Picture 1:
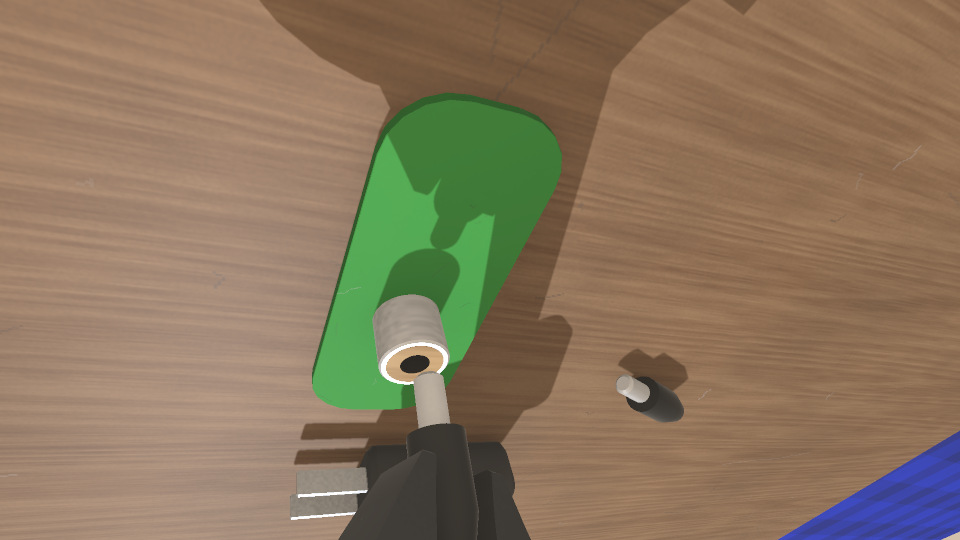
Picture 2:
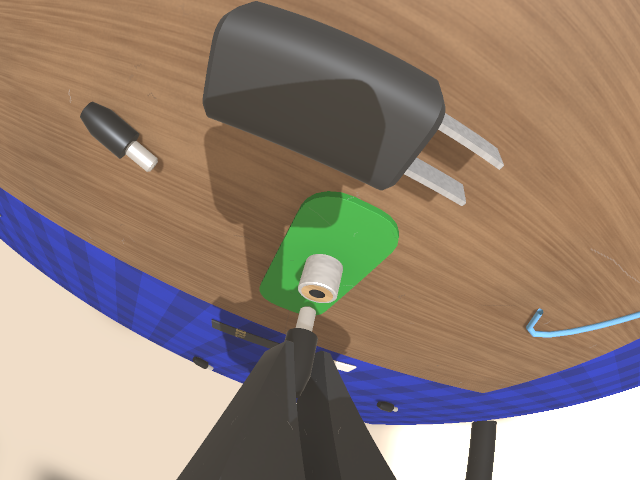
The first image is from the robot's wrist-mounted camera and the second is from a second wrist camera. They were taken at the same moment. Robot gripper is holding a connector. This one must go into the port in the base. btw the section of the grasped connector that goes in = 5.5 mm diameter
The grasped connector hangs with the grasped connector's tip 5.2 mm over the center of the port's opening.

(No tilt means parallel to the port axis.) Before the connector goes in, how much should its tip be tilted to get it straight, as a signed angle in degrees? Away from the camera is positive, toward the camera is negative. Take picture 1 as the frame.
+10°

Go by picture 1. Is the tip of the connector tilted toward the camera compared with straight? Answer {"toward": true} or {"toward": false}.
{"toward": true}

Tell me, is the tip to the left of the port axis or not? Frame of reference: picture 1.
No

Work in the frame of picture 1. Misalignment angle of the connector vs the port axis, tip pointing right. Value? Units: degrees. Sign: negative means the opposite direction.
3

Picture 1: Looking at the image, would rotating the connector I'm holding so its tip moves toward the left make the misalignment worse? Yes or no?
No

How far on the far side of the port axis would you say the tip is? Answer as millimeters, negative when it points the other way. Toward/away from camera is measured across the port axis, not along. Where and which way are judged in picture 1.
-2.9

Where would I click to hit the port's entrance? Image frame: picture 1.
[415, 364]

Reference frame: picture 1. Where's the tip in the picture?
[427, 375]

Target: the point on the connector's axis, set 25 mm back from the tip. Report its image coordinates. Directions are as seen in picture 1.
[447, 522]

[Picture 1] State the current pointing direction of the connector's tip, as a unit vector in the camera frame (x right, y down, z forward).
[-0.17, -0.81, 0.56]

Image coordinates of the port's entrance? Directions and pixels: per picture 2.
[317, 293]

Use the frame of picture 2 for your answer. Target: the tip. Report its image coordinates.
[308, 309]

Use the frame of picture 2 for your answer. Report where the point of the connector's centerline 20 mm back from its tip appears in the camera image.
[296, 360]

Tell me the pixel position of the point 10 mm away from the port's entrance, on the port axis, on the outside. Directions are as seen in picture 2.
[310, 319]

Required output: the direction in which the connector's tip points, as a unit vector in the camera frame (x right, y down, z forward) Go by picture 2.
[0.17, -0.66, 0.73]

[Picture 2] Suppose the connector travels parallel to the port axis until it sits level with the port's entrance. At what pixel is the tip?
[311, 296]

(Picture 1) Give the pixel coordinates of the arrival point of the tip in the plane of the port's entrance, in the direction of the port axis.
[423, 353]

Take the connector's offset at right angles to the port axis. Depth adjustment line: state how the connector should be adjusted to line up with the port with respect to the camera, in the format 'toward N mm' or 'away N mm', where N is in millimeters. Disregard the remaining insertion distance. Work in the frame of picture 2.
toward 3.2 mm

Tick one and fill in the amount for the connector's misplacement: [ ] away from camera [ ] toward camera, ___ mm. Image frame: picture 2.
Away from camera, 3.2 mm

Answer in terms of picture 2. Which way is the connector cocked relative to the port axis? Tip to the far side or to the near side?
Far side

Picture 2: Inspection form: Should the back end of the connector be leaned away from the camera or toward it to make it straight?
The back end should be leaned 10° away from the camera.
